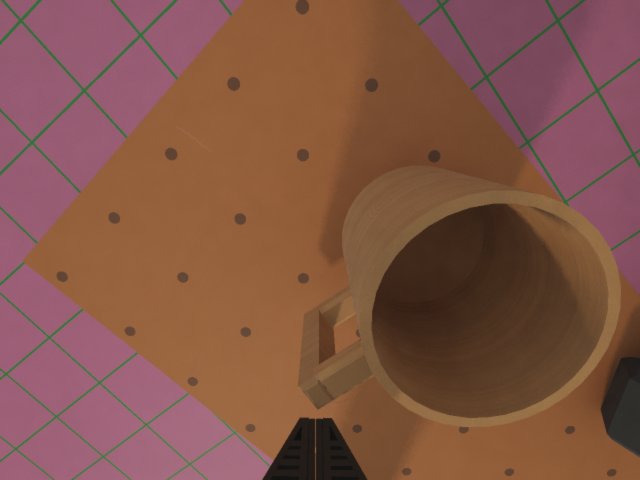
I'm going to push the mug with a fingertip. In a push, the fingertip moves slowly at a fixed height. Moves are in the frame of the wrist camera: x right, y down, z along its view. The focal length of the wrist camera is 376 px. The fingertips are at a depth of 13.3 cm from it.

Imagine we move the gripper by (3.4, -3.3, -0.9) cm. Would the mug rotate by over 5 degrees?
No.

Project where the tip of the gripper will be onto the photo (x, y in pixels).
(419, 345)

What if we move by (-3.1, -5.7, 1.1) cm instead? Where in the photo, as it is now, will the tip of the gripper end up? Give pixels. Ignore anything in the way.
(235, 269)

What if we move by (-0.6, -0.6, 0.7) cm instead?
(298, 407)

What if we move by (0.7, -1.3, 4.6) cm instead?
(332, 355)

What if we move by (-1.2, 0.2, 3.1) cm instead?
(288, 402)

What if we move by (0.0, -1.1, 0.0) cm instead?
(315, 400)

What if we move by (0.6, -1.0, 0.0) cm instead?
(333, 404)
